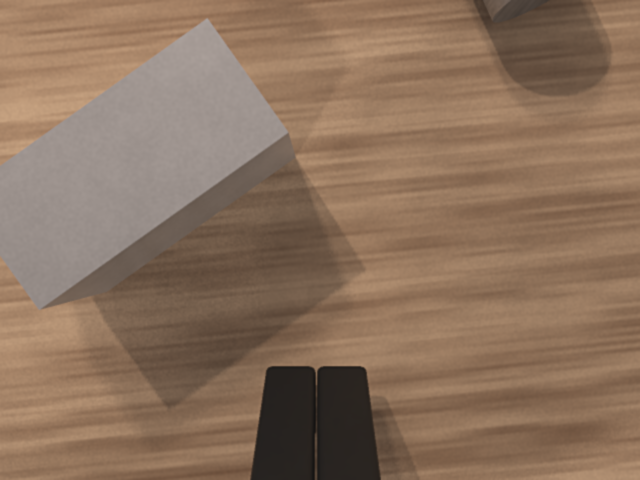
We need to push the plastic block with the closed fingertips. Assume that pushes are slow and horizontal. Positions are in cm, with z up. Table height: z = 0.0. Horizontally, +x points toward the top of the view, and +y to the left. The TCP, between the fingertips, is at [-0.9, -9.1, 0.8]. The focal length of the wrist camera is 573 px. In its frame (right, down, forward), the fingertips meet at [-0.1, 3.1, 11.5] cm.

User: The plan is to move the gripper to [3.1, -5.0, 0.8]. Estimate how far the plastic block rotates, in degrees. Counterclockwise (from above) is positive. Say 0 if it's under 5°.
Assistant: -36
